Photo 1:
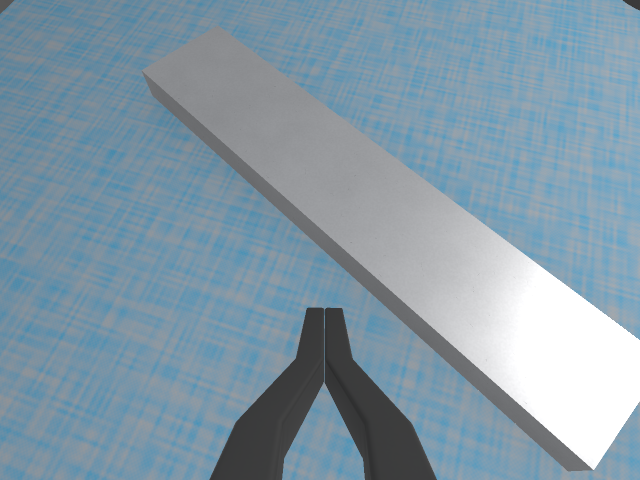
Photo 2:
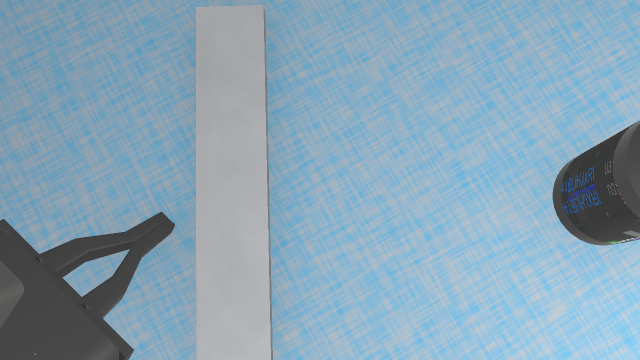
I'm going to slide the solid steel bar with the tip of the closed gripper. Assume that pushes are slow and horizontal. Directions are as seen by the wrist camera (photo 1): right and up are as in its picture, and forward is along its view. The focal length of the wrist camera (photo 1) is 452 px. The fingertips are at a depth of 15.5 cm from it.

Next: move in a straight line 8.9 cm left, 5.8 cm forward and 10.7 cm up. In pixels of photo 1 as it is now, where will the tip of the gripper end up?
[133, 71]

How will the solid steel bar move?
It slides along with almost no turn.

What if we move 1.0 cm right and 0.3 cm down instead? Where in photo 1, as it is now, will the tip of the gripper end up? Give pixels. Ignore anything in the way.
[353, 327]
